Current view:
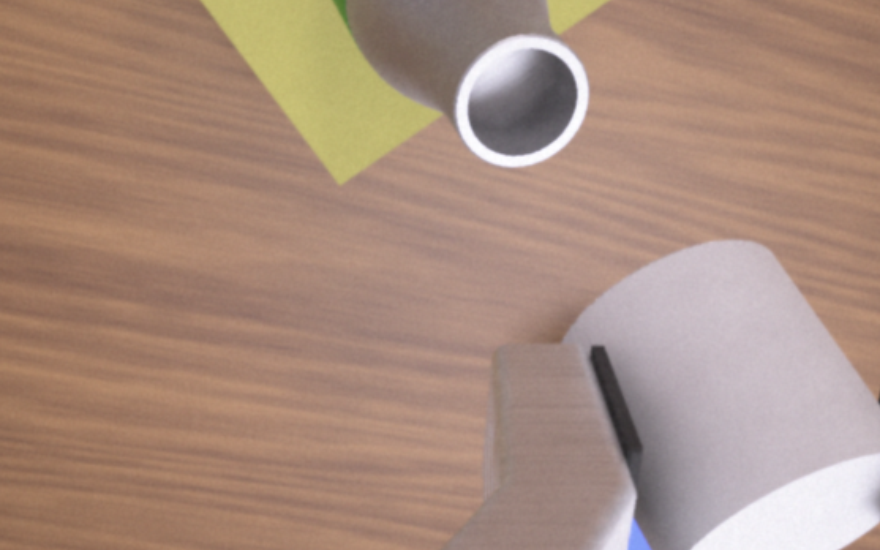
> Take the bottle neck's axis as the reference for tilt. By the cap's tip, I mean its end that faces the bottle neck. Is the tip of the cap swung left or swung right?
It's swung left.
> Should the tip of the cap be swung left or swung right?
It should be swung right.
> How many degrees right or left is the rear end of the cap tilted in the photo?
11.6° right.
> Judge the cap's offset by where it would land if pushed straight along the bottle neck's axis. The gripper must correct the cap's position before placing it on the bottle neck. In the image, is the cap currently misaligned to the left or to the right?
To the left
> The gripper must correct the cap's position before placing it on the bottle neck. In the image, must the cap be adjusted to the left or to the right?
To the right
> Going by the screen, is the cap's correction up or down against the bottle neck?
The correction is up on the screen.
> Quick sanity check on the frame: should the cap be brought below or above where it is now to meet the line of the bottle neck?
Above
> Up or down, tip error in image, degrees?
Up 22.1°
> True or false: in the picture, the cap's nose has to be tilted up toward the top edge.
False
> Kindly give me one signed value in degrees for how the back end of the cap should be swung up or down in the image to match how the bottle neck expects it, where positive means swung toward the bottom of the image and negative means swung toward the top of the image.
-22.1°
